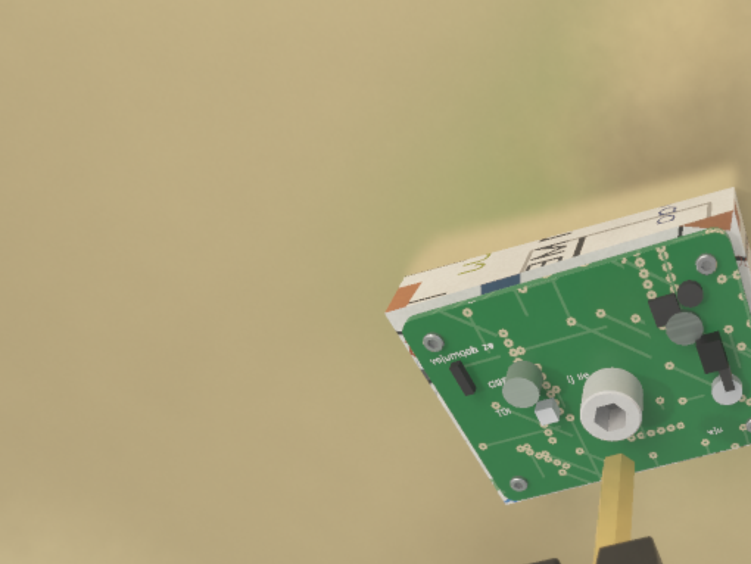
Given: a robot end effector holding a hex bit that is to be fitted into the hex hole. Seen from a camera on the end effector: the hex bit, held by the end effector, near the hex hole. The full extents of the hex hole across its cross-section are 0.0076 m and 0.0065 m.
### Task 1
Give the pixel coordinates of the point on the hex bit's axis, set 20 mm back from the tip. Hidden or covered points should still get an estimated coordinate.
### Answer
[613, 538]

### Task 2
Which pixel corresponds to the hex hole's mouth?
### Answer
[610, 417]

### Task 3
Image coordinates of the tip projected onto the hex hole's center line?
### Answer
[606, 460]

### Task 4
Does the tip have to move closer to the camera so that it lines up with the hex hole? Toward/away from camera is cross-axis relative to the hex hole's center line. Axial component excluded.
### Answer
yes

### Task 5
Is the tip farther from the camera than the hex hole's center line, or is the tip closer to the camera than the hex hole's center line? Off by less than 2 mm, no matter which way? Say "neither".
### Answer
neither

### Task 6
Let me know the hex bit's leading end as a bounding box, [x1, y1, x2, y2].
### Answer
[605, 454, 632, 475]

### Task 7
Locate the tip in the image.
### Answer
[618, 465]

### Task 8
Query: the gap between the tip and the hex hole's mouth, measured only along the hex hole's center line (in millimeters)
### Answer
14.0 mm

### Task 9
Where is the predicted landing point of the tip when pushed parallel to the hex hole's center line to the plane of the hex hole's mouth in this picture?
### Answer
[622, 422]

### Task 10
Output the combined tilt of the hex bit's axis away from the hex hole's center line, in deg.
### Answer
0°
